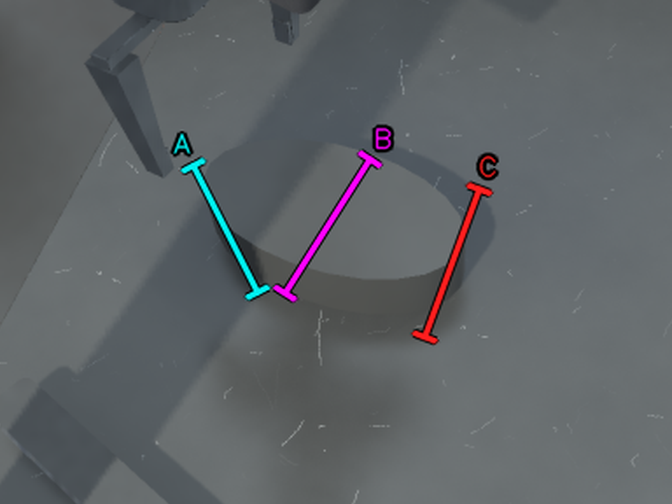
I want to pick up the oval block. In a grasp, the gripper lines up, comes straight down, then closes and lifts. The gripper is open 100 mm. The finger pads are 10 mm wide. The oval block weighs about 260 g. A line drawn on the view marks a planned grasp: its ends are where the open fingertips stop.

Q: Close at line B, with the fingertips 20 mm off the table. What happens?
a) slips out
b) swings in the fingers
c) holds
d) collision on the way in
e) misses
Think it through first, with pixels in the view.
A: Open fingertips: (285, 293) and (369, 159)
Way in: clear.
The fingers overlap it by 10 mm from their tips.
Width at the pads: 83 mm
Once gripped, the pads press on it head-on.
Weight: about 260 g
Center of mass: (333, 223), 0 mm horizontally from the middle of where it's gripped
The pads can hold that.
Answer: c
